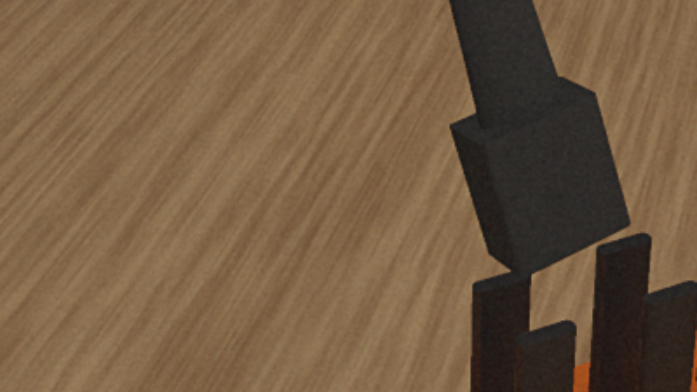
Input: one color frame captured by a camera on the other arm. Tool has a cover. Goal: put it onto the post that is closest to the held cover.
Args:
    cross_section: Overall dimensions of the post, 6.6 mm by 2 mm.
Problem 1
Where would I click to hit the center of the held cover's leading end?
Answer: (560, 240)

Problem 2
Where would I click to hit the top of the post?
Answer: (546, 332)

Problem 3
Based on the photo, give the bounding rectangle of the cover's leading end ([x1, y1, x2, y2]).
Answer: [487, 203, 633, 281]

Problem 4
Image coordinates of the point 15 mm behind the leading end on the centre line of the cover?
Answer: (519, 100)

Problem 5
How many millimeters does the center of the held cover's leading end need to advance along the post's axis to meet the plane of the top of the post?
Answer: 12.4 mm

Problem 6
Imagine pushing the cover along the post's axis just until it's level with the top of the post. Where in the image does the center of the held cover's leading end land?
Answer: (555, 343)

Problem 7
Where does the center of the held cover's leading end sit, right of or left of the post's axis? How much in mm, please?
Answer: 1.0 mm right

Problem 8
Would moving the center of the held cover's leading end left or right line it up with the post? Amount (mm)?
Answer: 1.0 mm left

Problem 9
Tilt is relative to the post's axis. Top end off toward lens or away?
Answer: away

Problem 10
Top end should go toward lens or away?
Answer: toward

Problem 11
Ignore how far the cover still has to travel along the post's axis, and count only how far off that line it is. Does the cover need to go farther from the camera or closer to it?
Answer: Farther from the camera, by 1.7 mm.

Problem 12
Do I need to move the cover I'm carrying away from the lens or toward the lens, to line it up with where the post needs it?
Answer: I need to move it away from the lens.

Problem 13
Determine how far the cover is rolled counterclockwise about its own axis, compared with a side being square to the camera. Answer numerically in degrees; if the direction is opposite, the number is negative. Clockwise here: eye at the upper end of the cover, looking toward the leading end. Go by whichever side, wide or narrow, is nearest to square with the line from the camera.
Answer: 20.5

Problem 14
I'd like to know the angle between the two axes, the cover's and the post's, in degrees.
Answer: 18.4
